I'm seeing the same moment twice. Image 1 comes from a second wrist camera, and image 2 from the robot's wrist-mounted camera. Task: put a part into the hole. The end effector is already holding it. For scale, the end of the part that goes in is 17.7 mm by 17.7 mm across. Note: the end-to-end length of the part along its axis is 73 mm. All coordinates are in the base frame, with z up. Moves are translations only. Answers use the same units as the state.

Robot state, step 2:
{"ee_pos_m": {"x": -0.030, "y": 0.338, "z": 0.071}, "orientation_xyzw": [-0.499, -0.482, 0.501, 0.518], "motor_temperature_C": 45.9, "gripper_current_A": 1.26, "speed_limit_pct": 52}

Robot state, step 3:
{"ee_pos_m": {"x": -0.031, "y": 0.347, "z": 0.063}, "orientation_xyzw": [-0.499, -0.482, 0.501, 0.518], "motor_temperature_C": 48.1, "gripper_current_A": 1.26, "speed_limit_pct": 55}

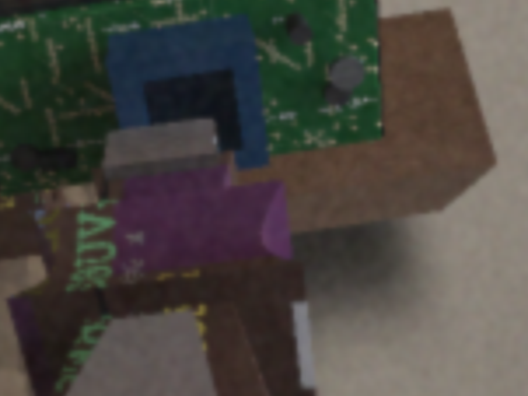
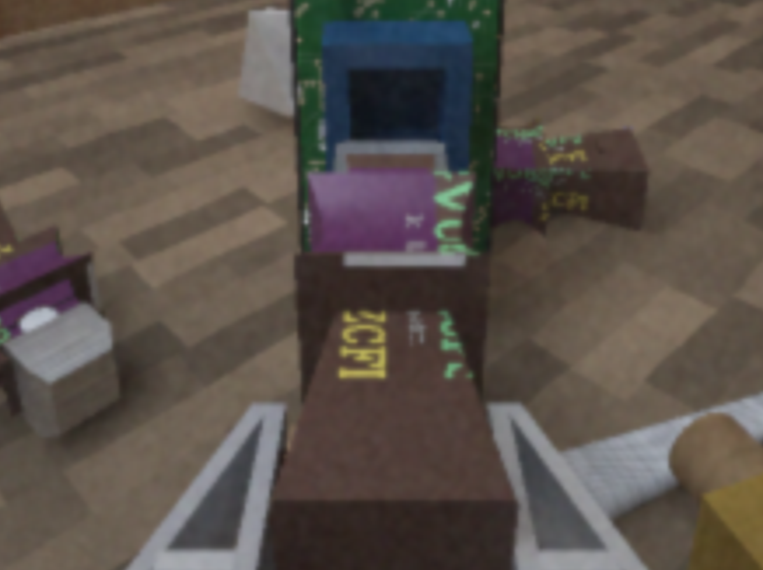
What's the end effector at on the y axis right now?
0.347 m

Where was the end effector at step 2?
{"x": -0.030, "y": 0.338, "z": 0.071}
